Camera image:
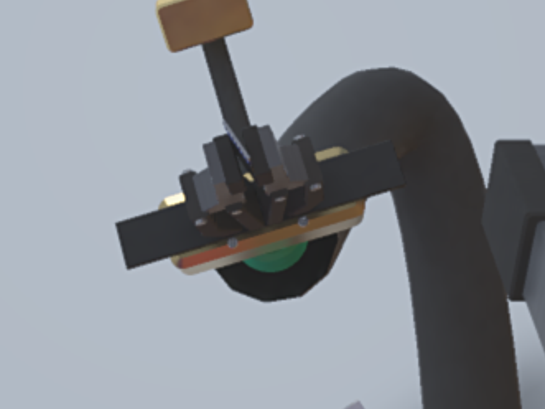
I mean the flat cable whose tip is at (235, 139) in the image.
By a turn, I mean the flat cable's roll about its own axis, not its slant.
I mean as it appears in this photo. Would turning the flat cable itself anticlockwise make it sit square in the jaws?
No
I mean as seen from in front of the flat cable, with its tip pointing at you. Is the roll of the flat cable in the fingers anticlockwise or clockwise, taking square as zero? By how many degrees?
17° anticlockwise
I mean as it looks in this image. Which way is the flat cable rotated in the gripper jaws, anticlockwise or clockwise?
Anticlockwise
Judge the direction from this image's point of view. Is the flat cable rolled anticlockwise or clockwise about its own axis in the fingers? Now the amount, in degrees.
17° anticlockwise
